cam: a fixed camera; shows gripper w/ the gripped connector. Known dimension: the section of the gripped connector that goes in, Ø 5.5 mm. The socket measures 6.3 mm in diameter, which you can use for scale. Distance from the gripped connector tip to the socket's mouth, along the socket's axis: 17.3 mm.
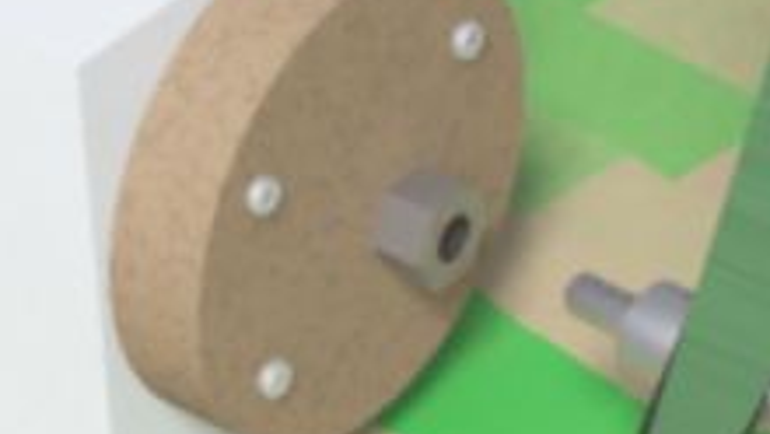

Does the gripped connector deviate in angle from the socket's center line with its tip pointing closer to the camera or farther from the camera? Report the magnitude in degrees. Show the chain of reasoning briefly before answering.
If it were straight, the gripped connector would be seen about 62° from end-on
It's seen about 59° from end-on
Its back end leans 62 - 59 = 3° closer to the camera, so its tip points farther from the camera
So: farther, 3°
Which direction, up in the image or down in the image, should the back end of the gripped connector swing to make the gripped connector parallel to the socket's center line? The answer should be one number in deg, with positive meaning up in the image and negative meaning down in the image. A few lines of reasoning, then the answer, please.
Tip at (574, 290)
10 mm back along its center line: (641, 324)
If it were straight, that would be at (645, 322)
The difference has a component of 4.0 px down in the image
At about 8.76 px/mm, that's 4.0 / 8.76 = 0.5 mm
Its back end leans asin(0.5 / 10) = 3° that way, so its tip points up in the image
So: 3
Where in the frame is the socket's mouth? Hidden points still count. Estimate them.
(453, 239)
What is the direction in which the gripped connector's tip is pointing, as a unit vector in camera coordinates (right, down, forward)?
[-0.78, -0.42, 0.46]
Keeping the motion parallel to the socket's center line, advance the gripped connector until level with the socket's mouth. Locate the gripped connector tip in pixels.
(455, 238)
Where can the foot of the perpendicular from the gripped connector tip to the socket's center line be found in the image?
(573, 291)
